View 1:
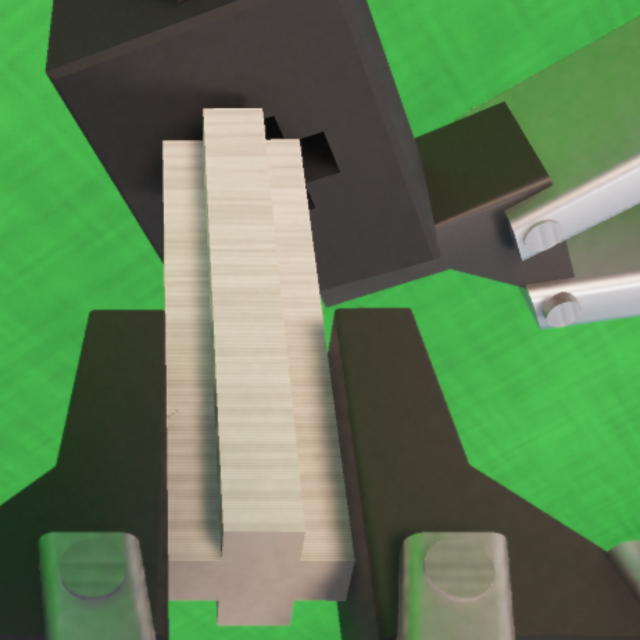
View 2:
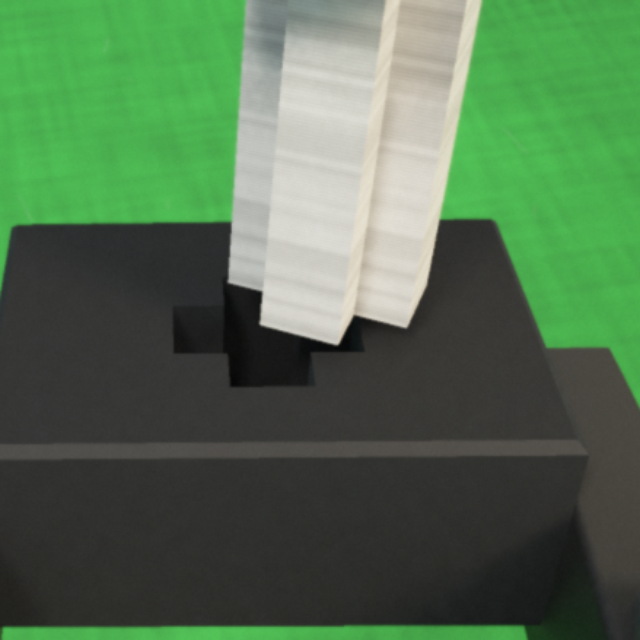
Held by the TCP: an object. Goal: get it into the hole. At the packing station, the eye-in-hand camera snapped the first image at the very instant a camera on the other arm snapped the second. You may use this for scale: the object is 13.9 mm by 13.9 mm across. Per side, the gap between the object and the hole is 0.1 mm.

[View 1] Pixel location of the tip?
[229, 162]
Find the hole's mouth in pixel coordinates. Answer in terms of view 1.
[268, 172]
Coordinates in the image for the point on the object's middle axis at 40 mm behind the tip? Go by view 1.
[251, 475]
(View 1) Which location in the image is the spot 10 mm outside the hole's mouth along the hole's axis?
[273, 238]
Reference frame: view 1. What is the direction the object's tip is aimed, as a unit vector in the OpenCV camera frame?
[0.02, -0.75, 0.66]
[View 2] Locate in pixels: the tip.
[327, 283]
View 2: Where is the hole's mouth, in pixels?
[266, 328]
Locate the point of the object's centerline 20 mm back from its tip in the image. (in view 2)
[359, 33]
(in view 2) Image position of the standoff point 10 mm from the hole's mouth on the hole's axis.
[272, 213]
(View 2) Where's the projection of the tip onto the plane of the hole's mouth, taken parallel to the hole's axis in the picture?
[325, 307]
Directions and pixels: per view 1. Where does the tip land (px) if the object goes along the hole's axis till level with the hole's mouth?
[229, 148]
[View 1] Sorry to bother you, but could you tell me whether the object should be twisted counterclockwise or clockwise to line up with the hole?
Counterclockwise
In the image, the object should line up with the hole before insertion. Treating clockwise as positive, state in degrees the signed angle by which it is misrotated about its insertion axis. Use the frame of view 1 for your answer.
+23°
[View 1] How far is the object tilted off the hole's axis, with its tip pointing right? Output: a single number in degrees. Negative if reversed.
-1
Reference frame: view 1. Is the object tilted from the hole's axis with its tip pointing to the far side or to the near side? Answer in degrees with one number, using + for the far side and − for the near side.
2
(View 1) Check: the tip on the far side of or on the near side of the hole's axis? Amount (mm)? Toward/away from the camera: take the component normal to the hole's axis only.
Near side, 3.7 mm
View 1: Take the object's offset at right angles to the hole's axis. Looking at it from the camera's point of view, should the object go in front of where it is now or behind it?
behind
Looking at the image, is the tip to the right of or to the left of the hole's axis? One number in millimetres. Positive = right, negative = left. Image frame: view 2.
4.4
